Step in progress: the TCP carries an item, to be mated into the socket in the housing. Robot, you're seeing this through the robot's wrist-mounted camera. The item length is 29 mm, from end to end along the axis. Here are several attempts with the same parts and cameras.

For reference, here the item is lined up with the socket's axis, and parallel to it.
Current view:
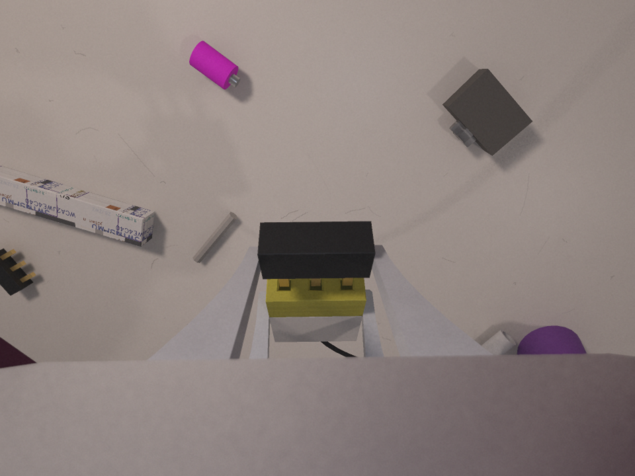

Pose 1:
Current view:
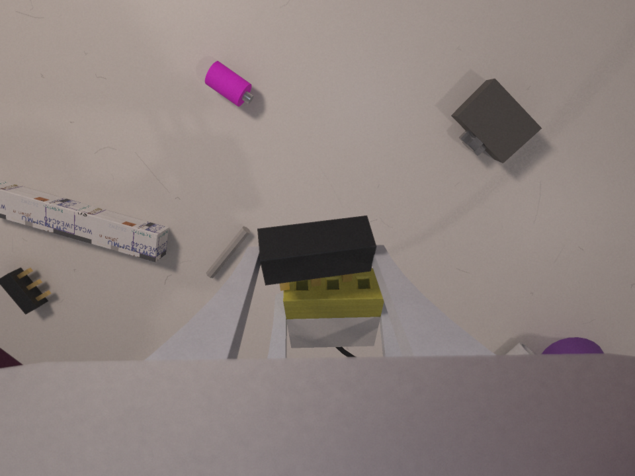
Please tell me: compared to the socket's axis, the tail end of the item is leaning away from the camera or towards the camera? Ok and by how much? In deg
4° towards
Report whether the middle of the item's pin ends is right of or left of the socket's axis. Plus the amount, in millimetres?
6.7 mm left
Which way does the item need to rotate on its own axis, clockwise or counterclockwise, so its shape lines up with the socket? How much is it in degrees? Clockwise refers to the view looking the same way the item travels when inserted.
8° clockwise
